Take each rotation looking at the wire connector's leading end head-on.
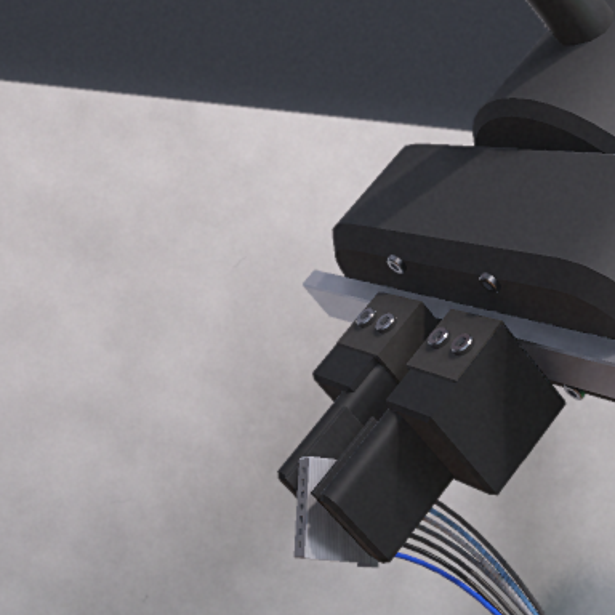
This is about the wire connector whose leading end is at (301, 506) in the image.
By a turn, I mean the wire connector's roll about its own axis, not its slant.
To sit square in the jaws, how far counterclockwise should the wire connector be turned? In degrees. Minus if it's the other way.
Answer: -17
